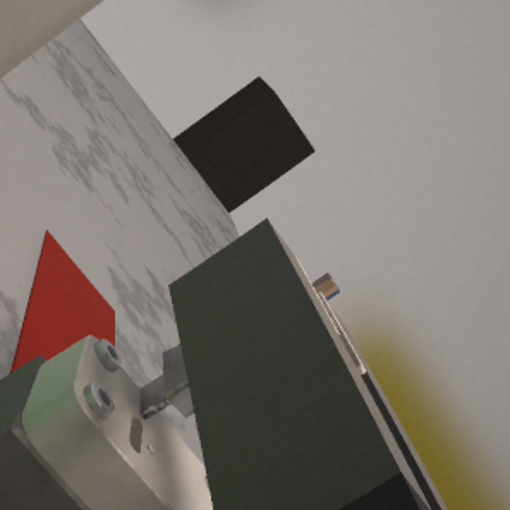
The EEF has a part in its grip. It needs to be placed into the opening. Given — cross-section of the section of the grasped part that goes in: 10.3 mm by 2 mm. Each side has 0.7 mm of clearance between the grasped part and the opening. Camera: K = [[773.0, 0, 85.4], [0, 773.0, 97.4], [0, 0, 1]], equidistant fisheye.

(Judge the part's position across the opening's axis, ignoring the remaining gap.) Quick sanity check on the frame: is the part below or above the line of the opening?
Above
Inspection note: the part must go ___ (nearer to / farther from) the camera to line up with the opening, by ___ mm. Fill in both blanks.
Nearer to, 10 mm
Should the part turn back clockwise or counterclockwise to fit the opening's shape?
clockwise
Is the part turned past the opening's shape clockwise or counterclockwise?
counterclockwise
